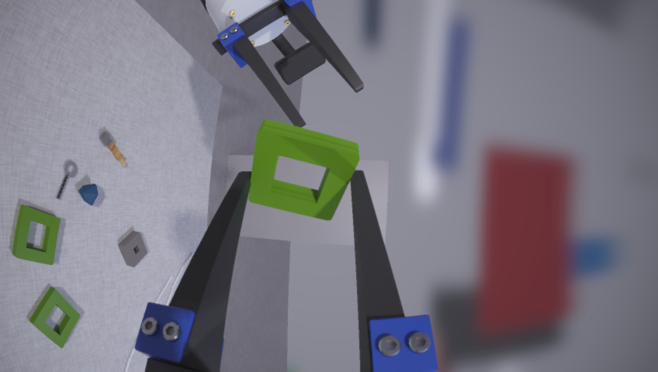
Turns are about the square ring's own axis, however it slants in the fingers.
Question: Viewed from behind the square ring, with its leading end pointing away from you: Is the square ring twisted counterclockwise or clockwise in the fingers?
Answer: Clockwise

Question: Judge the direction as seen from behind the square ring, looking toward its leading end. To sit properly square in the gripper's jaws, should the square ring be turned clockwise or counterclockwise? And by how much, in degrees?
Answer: 17° counterclockwise

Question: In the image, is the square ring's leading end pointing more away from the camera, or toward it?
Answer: Away
